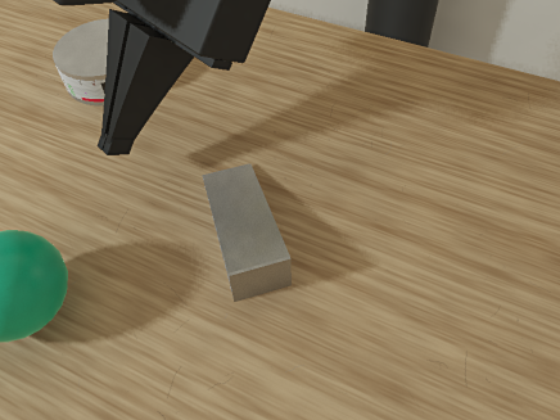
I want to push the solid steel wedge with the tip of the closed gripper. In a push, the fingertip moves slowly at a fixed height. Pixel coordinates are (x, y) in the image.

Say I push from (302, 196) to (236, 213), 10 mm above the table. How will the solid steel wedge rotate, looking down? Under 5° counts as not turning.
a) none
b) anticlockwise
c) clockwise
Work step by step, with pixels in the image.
In the image, it goes mostly left.
The center of mass is at (247, 235).
The push's line passes above the center of mass.
Pushing left, above the center of mass, turns it counterclockwise.
Answer: b
